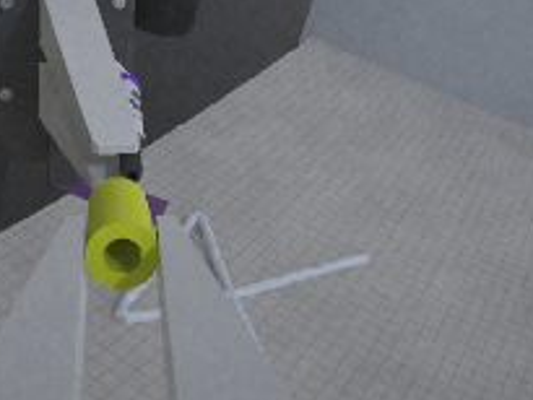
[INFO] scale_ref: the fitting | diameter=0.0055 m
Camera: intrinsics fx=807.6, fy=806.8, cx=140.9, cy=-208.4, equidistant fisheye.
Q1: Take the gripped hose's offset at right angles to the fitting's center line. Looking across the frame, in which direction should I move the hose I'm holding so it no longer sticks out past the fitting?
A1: To the right.
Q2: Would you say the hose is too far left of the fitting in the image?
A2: Yes
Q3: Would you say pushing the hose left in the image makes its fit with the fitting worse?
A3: Yes
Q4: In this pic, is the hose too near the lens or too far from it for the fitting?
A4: Too near
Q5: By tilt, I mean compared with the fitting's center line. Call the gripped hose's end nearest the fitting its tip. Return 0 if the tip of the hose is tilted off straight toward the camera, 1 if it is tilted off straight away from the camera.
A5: 1
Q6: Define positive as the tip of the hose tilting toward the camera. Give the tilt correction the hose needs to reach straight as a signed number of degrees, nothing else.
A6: 13
